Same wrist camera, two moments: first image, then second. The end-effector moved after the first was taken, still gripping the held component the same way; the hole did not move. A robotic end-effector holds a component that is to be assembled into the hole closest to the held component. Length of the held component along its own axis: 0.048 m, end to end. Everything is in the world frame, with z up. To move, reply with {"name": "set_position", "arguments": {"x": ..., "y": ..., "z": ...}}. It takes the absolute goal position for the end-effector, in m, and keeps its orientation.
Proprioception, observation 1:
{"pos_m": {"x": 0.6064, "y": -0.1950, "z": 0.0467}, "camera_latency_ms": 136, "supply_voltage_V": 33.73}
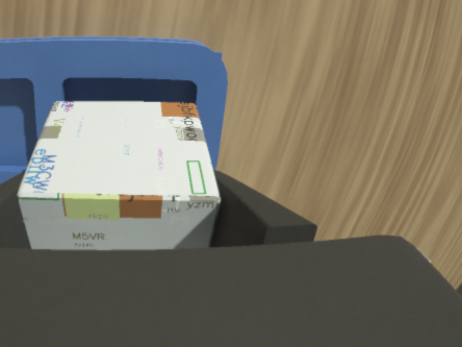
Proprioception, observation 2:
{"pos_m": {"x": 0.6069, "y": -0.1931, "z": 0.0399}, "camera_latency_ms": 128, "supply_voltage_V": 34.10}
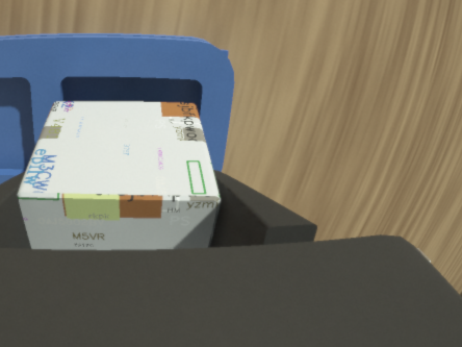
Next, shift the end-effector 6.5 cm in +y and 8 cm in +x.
{"name": "set_position", "arguments": {"x": 0.6869, "y": -0.1281, "z": 0.0399}}

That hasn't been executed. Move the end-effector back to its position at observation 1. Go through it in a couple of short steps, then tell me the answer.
Now at {"x": 0.6069, "y": -0.1931, "z": 0.0399}
Move by {"x": -0.0005, "y": -0.0019, "z": 0.0068}
x: 0.6069 - 0.0005 = 0.6064
y: -0.1931 - 0.0019 = -0.1950
z: 0.0399 + 0.0068 = 0.0467
Answer: {"name": "set_position", "arguments": {"x": 0.6064, "y": -0.1950, "z": 0.0467}}

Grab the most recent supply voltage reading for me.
34.10 V
